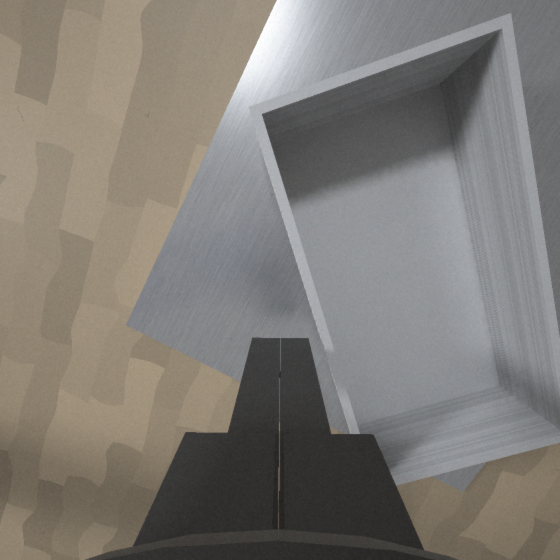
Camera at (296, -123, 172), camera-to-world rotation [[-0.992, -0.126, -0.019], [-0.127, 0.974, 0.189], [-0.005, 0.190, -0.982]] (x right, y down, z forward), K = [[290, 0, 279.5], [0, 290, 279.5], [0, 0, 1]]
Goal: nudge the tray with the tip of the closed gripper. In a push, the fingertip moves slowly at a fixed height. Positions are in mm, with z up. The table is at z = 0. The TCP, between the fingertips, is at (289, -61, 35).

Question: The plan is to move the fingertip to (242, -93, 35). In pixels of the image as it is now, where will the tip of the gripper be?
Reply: (384, 300)

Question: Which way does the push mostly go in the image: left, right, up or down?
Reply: right

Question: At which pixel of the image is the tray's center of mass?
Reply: (401, 277)

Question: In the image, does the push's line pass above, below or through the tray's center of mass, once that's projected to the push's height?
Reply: Through it

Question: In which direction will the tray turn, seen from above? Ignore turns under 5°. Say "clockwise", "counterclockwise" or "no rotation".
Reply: no rotation
